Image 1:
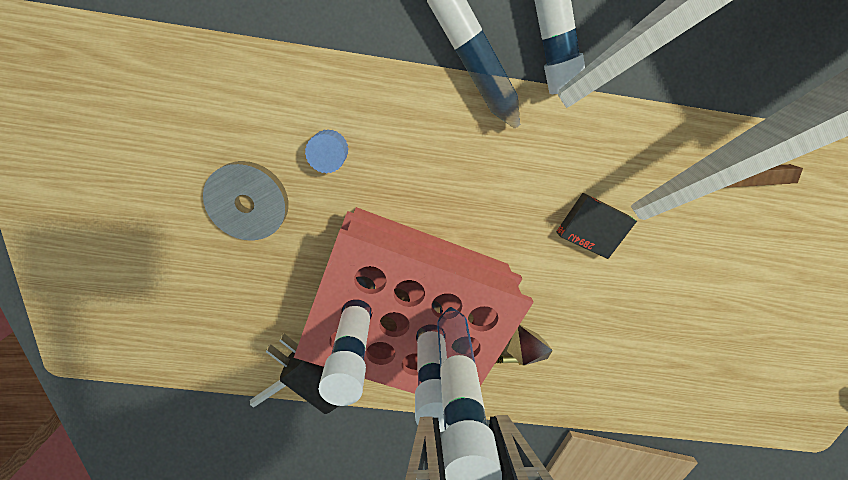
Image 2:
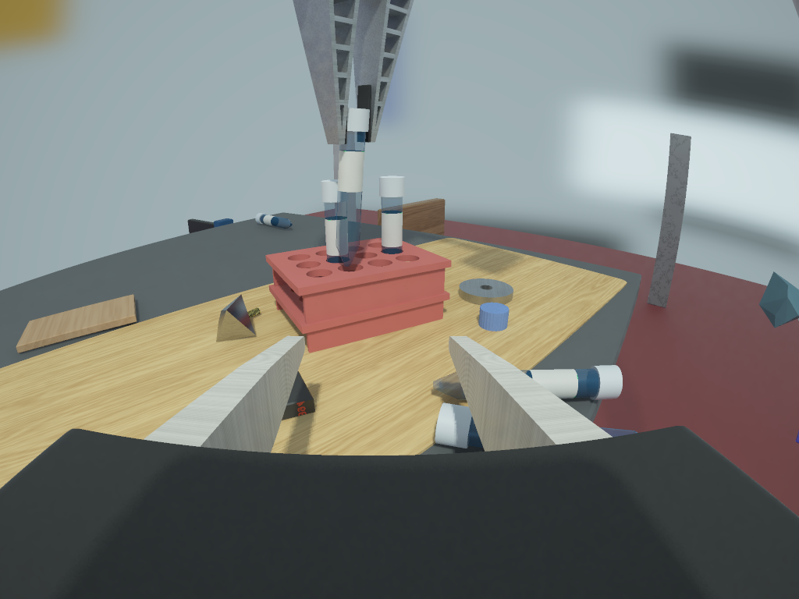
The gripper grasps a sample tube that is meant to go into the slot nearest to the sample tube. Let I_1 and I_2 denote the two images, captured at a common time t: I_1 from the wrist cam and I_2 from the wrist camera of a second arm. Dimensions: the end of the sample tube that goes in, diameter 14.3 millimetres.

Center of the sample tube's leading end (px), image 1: (450, 310)
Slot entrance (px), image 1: (446, 306)
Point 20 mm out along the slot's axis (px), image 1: (450, 331)
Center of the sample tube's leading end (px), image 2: (347, 265)
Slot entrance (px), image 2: (350, 267)
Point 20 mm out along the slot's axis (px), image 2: (349, 235)
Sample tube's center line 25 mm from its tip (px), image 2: (348, 225)
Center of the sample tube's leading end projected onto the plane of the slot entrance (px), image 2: (347, 268)
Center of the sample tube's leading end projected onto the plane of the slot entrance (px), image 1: (450, 308)
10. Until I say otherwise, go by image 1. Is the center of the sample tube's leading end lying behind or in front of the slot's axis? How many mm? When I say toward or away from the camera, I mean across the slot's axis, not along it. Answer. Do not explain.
1.3 mm behind
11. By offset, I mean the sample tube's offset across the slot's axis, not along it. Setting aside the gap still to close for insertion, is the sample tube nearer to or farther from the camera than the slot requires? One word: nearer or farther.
farther
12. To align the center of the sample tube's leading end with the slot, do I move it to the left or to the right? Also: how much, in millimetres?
1.7 mm left
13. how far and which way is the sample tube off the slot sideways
1.7 mm right
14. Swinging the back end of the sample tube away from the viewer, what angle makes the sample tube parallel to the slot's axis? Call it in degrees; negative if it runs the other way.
4
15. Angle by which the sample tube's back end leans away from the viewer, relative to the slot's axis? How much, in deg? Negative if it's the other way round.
-4
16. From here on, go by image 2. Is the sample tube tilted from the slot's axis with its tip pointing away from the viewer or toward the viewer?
Away
